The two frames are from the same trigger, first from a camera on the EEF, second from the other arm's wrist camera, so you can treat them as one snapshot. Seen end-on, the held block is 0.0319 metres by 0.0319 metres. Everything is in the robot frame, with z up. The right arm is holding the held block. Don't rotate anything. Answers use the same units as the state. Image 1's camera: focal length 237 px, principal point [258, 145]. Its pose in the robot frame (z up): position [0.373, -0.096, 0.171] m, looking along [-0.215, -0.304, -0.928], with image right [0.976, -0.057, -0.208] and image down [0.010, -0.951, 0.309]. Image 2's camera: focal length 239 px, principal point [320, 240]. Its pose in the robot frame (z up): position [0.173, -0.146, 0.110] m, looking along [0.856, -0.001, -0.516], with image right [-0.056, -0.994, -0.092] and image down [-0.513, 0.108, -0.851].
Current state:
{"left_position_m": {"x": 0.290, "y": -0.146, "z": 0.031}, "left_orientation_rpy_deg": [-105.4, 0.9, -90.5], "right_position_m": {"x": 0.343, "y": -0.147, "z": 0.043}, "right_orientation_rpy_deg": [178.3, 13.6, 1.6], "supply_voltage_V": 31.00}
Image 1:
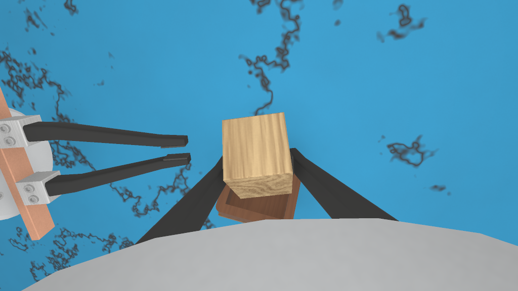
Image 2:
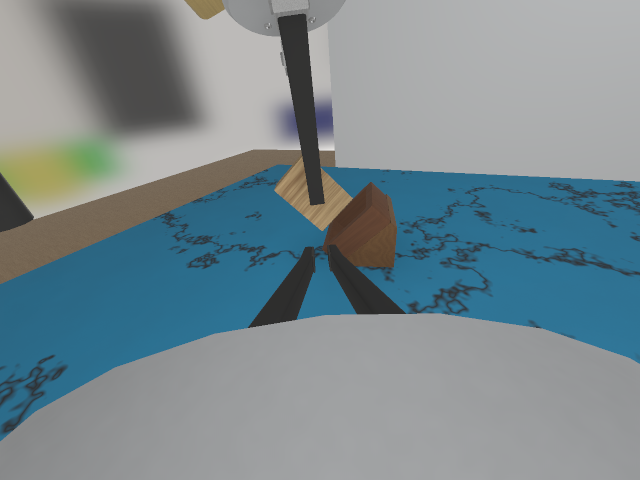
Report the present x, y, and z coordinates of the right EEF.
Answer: {"x": 0.343, "y": -0.147, "z": 0.043}
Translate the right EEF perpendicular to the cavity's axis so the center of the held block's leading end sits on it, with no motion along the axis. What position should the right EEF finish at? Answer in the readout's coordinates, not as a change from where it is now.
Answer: {"x": 0.342, "y": -0.150, "z": 0.047}
